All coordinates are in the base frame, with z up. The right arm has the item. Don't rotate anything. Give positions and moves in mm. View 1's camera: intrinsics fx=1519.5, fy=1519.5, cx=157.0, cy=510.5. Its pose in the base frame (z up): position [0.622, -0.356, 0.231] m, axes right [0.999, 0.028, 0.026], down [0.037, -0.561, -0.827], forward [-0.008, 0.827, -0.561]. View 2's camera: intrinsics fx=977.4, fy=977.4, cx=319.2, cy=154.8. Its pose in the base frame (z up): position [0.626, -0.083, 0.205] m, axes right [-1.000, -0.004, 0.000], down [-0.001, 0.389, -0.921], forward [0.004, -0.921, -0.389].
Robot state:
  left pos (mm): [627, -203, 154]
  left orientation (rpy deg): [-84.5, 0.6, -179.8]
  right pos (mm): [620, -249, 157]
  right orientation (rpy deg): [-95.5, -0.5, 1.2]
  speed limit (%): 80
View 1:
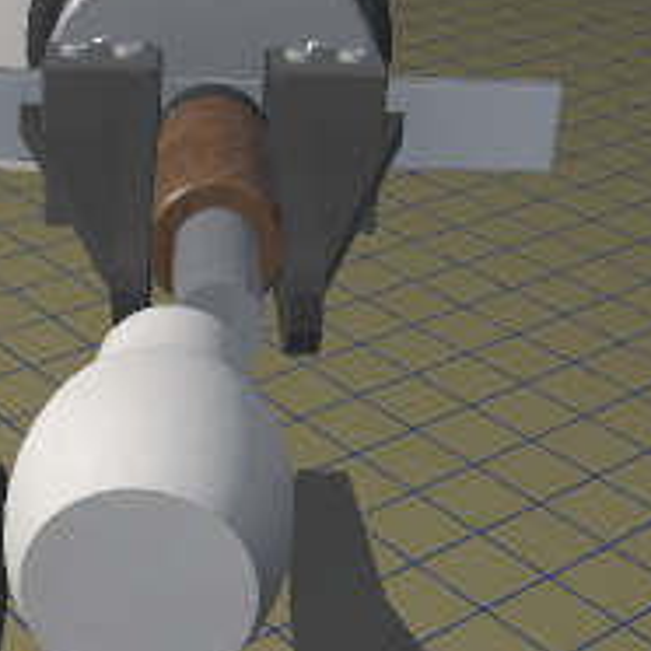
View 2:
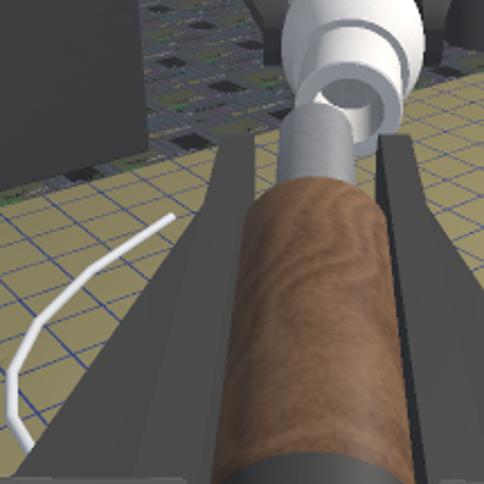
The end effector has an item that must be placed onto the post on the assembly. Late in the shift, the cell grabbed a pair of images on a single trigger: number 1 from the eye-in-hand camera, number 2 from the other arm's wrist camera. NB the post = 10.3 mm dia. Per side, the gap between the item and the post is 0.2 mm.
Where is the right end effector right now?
[620, -249, 157]
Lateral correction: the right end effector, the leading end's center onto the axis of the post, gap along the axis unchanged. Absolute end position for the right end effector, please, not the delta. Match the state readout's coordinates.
[625, -249, 158]
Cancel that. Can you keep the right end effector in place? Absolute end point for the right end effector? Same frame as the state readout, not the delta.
[620, -249, 157]
